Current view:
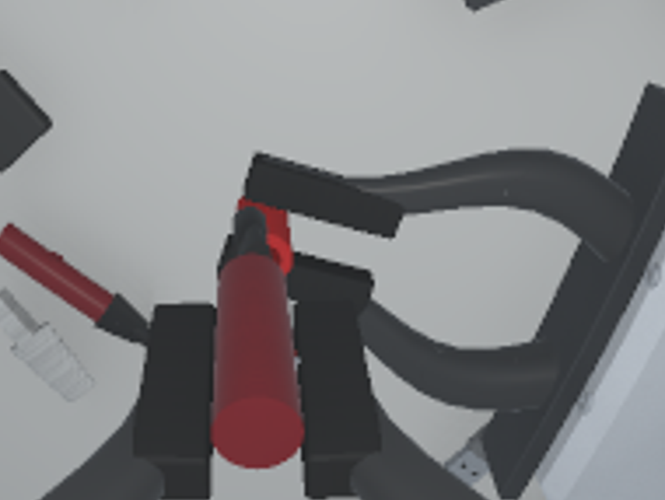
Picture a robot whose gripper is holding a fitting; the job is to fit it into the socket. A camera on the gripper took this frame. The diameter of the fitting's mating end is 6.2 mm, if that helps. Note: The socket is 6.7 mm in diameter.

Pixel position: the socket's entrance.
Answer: (264, 260)
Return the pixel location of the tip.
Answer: (249, 221)
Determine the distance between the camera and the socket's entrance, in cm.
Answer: 16.7 cm
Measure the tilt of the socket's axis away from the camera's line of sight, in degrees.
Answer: 29°
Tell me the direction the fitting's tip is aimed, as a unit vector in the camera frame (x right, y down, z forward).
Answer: [-0.01, -0.18, 0.98]
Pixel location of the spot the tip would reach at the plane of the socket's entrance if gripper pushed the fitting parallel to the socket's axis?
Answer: (249, 208)
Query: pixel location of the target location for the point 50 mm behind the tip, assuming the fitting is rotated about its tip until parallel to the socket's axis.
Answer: (252, 386)
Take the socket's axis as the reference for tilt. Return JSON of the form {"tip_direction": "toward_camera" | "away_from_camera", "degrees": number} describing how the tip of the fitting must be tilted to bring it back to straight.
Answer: {"tip_direction": "toward_camera", "degrees": 4}
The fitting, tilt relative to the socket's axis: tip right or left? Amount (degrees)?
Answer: 0°
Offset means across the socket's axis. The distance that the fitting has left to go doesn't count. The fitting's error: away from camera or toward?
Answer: Toward the camera.
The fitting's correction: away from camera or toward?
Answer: Away from the camera.
